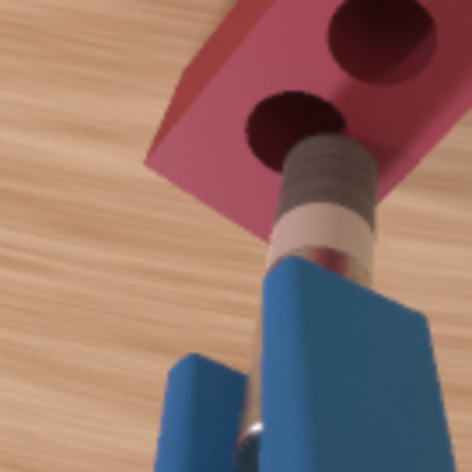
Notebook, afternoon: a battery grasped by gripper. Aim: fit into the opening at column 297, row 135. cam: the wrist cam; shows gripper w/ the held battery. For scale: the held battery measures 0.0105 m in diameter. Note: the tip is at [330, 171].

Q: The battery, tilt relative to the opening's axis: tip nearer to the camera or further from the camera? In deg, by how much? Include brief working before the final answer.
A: If it were straight, the battery would be seen about 35° from end-on
It's seen about 34° from end-on
Its tail end leans 35 - 34 = 1° nearer to the camera, so its tip points further from the camera
Answer: 1° further
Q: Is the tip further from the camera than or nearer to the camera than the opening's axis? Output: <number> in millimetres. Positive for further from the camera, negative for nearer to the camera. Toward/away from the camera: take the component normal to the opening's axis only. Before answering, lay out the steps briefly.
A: Tip at [330, 171], opening at [297, 135]
Gap along the axis ≈ 0.4 mm
Pushed straight in, it lands at [331, 169]
Its miss has a component of 27.1 px further from the camera
Scale that way ≈ 7.37 px/mm
Offset = 27.1 / 7.37 = 3.7 mm
Answer: 3.7
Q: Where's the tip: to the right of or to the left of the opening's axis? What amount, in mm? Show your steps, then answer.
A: Tip at [330, 171], opening at [297, 135]
Gap along the axis ≈ 0.4 mm
Pushed straight in, it lands at [331, 169]
Its miss has a component of 39.9 px to the right
Scale that way ≈ 9.08 px/mm
Offset = 39.9 / 9.08 = 4.4 mm
Answer: 4.4 mm right
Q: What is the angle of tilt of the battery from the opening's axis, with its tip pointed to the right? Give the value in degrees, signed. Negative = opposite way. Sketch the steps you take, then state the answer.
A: Tip at [330, 171]
10 mm back along its center line: [325, 224]
If it were straight, that would be at [321, 225]
The difference has a component of 3.7 px to the right
At about 9.68 px/mm, that's 3.7 / 9.68 = 0.4 mm
Its tail end leans asin(0.4 / 10) = 2° that way, so its tip points to the left
Answer: -2
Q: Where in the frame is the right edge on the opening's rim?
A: [349, 145]
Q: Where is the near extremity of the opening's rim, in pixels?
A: [305, 92]
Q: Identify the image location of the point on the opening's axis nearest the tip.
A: [297, 137]
